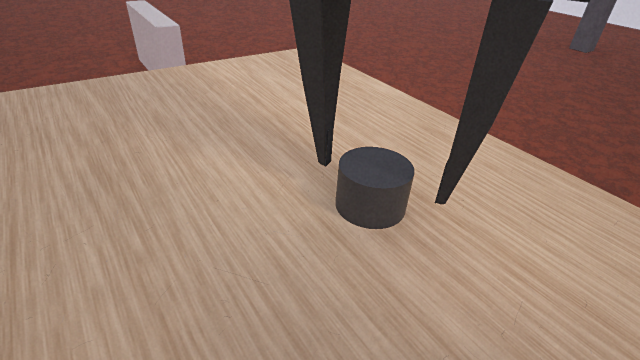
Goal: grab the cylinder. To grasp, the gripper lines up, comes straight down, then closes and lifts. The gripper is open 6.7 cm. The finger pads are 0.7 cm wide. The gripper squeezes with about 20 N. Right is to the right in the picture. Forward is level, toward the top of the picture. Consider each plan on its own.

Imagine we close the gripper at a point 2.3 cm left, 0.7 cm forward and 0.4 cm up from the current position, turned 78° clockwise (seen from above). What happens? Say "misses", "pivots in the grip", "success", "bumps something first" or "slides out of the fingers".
slides out of the fingers

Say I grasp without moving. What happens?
It's held firmly, and lifts cleanly.

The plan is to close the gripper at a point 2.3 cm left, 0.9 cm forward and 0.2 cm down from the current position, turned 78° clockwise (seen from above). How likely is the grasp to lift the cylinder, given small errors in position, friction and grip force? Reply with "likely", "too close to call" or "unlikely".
unlikely

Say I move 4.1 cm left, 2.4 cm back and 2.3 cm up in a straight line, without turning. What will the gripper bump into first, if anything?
Nothing

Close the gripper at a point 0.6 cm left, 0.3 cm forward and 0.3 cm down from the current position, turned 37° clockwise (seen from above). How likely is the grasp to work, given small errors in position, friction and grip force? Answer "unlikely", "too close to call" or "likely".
likely

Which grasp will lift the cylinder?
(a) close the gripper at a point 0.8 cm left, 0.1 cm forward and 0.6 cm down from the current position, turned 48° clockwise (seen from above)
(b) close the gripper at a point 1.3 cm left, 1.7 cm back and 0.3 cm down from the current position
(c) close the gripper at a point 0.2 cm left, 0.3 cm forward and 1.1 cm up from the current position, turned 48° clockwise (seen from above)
(a)

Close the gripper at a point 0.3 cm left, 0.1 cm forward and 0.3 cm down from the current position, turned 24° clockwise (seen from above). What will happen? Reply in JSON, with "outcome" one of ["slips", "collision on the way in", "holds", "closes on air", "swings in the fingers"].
{"outcome": "holds"}

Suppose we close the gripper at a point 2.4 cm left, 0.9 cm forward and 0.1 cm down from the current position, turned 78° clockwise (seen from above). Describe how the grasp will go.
It slips out as the fingers close.

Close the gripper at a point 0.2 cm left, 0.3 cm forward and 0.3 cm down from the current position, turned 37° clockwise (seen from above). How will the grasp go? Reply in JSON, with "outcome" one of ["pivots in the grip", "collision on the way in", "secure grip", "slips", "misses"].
{"outcome": "secure grip"}

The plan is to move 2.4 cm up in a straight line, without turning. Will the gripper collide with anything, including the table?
No.

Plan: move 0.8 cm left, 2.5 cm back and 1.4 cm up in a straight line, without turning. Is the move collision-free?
Yes.

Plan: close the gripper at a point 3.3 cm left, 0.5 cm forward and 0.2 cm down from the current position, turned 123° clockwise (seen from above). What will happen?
A finger hits the cylinder on the way in.
